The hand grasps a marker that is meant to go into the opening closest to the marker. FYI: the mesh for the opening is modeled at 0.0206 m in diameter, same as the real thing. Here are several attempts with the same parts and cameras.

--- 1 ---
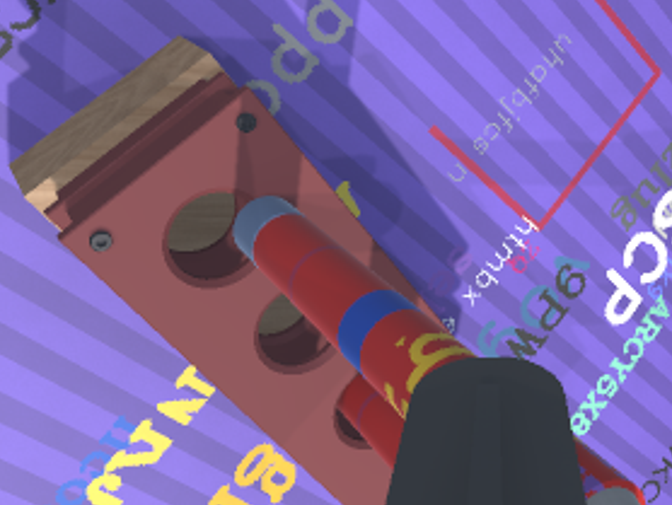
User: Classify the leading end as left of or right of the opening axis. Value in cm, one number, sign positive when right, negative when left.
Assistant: 1.1
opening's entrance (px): (217, 238)

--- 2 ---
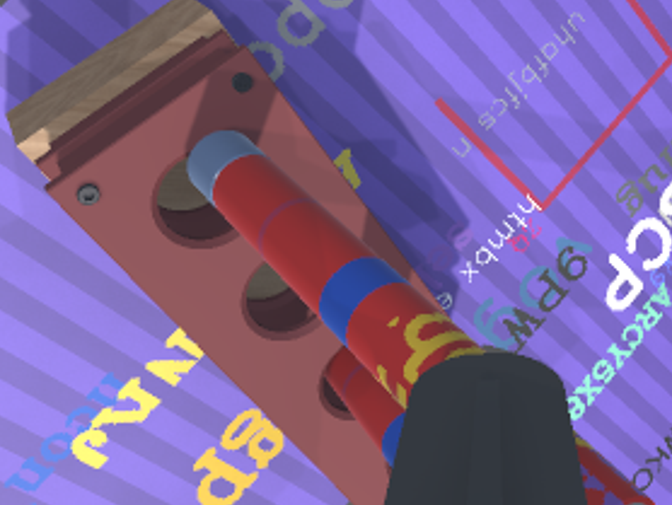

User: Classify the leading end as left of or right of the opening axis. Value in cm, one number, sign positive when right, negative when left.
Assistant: 0.3
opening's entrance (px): (208, 198)

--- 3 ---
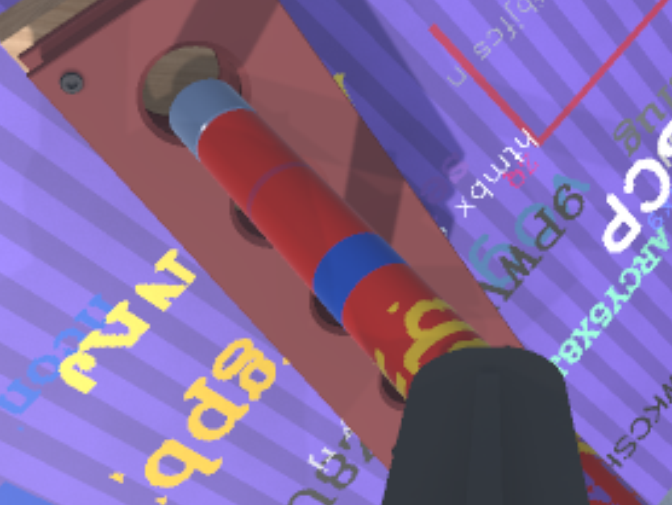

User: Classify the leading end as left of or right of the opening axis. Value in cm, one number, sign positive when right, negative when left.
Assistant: 0.0
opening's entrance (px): (195, 94)

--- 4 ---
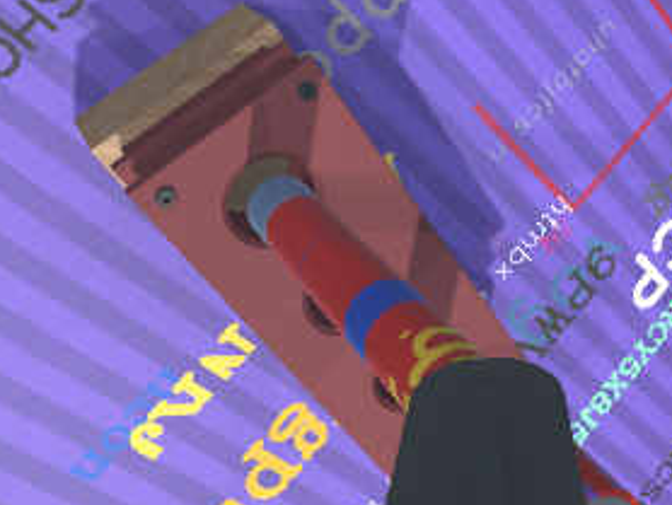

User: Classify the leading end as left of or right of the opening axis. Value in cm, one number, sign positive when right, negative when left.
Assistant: 0.0
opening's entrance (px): (274, 201)

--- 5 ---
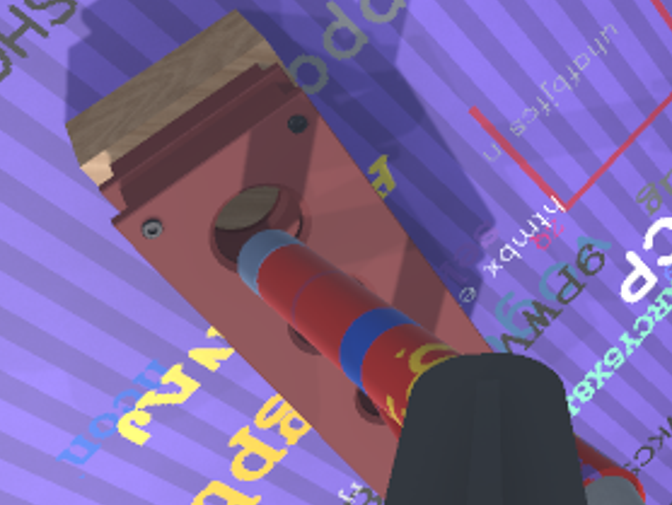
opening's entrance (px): (261, 229)

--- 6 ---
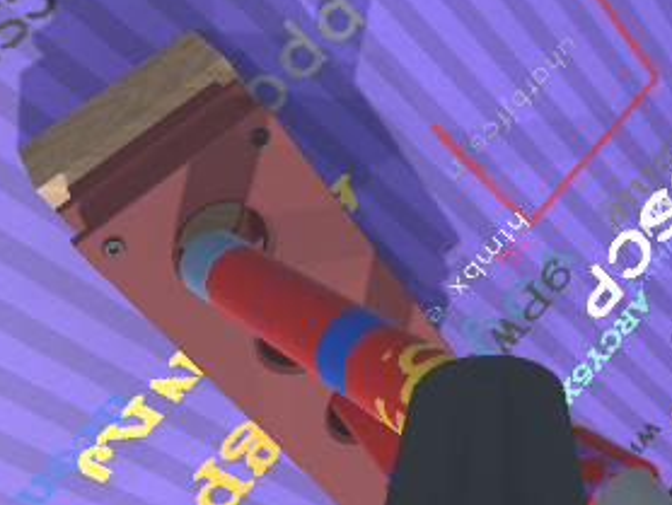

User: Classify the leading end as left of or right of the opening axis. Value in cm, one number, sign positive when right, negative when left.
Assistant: -0.5
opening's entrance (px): (225, 246)

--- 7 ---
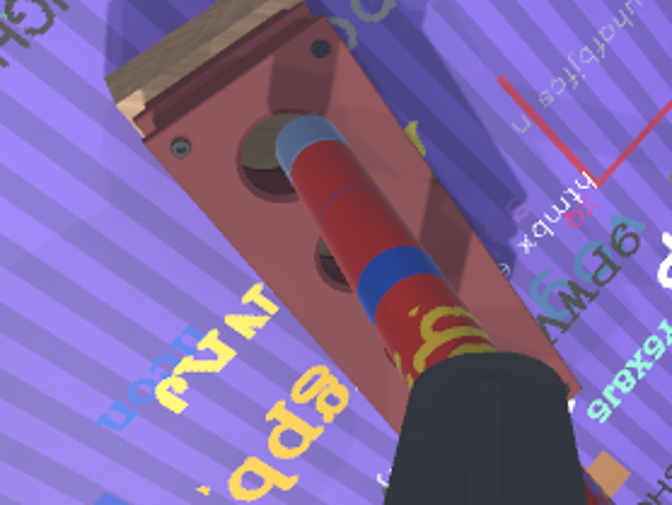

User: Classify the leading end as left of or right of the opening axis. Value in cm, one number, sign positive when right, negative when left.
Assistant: 0.2
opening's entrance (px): (287, 156)
